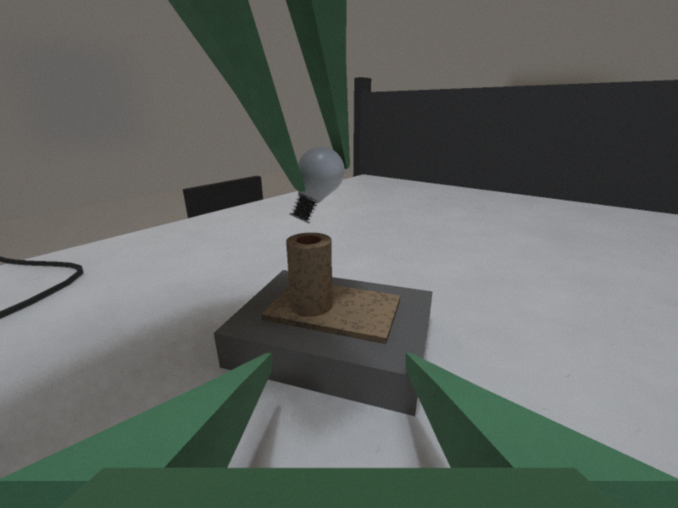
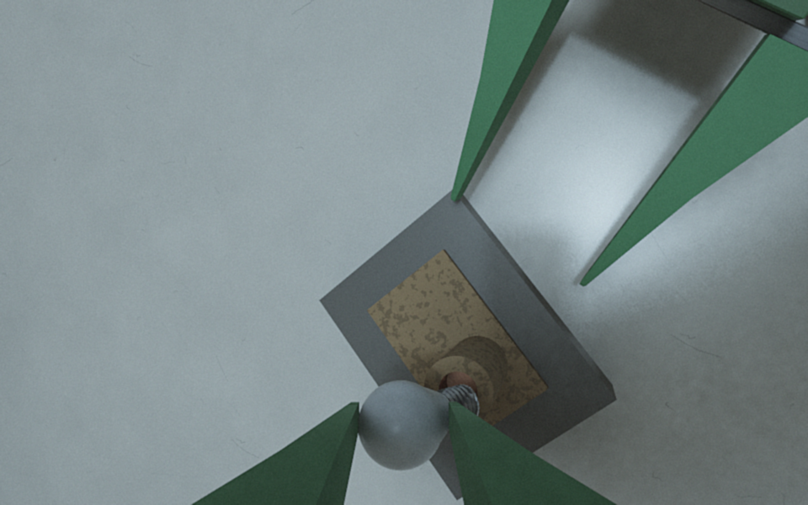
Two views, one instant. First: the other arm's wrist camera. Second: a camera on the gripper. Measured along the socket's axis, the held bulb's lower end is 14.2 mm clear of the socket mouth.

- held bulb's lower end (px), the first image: (299, 219)
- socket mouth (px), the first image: (308, 239)
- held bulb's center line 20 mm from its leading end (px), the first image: (313, 188)
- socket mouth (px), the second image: (458, 391)
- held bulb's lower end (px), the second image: (465, 402)
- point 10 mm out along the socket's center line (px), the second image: (452, 398)
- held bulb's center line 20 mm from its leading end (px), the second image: (425, 416)
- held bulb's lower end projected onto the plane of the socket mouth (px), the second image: (473, 392)
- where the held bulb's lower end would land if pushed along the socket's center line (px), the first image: (300, 241)
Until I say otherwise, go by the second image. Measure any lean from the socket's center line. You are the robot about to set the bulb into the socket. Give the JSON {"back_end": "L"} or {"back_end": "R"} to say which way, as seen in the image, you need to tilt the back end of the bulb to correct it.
{"back_end": "R"}
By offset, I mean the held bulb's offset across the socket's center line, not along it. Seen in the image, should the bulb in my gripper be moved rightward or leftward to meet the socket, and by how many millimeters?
Leftward, 6 mm
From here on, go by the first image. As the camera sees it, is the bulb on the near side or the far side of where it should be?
the near side
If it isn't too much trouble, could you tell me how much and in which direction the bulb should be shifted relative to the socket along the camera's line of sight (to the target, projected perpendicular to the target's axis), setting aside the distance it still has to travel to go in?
3 mm away from the camera
